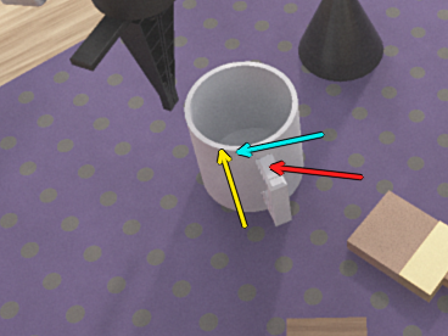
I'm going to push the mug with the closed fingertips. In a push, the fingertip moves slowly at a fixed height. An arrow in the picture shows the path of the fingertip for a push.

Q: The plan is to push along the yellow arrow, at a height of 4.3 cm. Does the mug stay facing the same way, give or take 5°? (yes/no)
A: no
